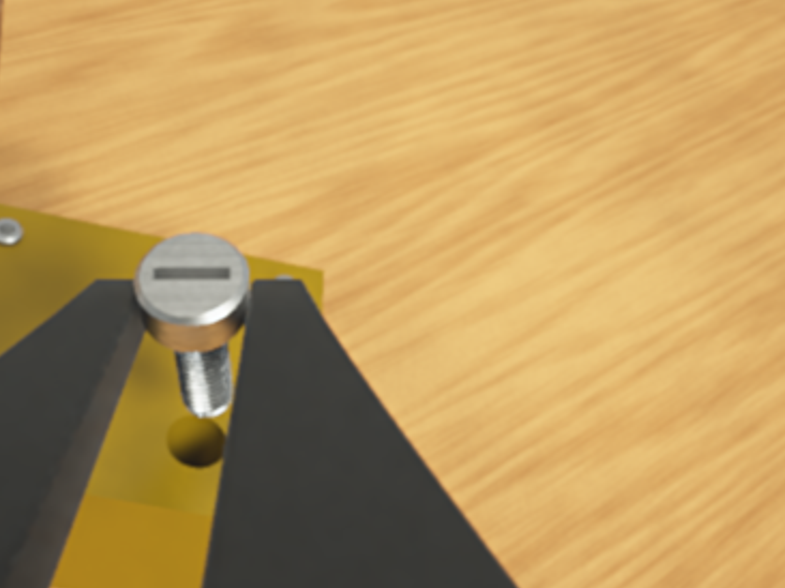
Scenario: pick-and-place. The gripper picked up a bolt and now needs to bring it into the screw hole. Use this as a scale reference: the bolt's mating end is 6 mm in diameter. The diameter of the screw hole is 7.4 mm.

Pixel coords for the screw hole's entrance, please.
[196, 441]
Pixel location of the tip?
[207, 394]
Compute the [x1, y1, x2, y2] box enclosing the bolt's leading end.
[182, 372, 232, 417]
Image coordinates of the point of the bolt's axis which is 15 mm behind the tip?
[197, 321]
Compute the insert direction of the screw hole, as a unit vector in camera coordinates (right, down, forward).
[-0.24, 0.74, 0.63]
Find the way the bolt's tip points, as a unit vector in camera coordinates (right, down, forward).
[0.00, 0.68, 0.73]
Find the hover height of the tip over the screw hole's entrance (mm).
8.5
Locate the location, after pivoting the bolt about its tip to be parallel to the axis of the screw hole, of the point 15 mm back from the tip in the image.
[233, 311]
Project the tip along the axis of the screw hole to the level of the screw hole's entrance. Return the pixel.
[194, 436]
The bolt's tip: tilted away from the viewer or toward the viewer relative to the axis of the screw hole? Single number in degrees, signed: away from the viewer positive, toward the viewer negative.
9
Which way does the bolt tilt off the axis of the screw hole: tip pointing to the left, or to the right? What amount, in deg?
13 degrees right
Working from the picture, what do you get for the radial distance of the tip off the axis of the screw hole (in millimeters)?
0.7
